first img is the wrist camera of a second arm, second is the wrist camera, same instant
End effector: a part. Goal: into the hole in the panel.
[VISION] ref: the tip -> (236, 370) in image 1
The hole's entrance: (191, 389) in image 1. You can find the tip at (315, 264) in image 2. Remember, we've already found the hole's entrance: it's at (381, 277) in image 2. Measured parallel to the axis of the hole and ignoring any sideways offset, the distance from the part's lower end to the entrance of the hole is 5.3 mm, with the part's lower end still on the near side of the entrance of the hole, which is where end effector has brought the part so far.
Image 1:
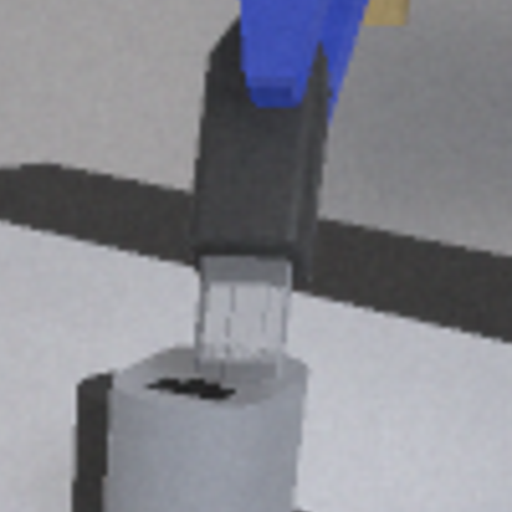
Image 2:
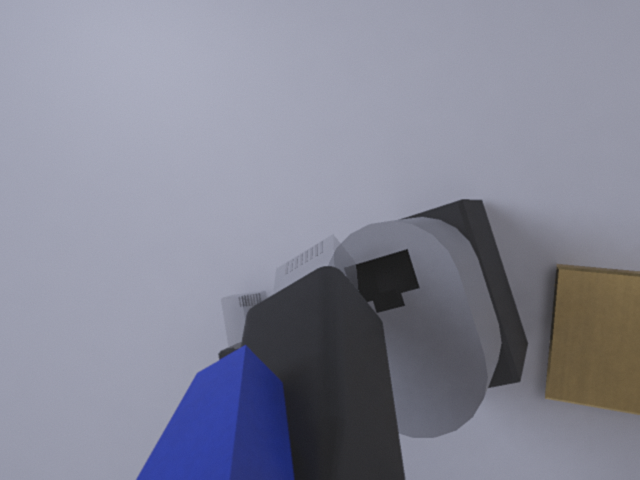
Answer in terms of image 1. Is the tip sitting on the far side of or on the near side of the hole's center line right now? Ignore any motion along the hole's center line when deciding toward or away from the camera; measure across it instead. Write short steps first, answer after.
Image 1: tip at (236, 370), hole at (191, 389)
Image 2: tip at (315, 264), hole at (381, 277)
Let g be the gap along the axis, d the offset away from image 1's camera, and s the offset to the right in image 1
s ≈ 6.0 mm
In image 1 it looks 2.9 mm out along the axis: 0.96 g + 0.27 d = 2.9
In image 2 it looks -6.3 mm across the axis (down is positive): 0.97 d + 0.25 s = -6.3
Solving: g = 5.3 mm, d = -8.0 mm
Answer: Near side
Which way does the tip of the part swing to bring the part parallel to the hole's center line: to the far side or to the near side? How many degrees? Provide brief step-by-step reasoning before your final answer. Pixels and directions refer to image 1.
If it were straight, the part would be seen about 75° from end-on
It's seen about 109° from end-on
Its rear end leans 109 - 75 = 34° to the far side, so its tip points to the near side
Answer: Far side, 34°
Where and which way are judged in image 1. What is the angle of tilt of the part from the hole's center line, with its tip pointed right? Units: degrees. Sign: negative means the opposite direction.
-2
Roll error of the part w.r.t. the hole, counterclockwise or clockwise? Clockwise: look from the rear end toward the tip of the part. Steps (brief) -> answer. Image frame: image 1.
Across its tip, its midline runs from (194, 368) to (278, 372)
Matched to the hole, that would run from (197, 371) to (277, 369)
So it's rolled about 12° counterclockwise
Answer: Counterclockwise
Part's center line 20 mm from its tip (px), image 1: (252, 230)
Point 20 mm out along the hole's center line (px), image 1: (203, 245)
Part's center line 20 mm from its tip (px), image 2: (314, 342)
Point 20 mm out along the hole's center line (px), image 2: (340, 295)
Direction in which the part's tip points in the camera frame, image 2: [0.01, -0.50, 0.87]
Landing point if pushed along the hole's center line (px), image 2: (327, 261)
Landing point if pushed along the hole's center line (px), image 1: (232, 408)
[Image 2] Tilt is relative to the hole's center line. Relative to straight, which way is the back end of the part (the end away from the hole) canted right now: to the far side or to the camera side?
Camera side
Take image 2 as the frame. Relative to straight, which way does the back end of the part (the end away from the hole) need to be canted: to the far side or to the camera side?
Far side
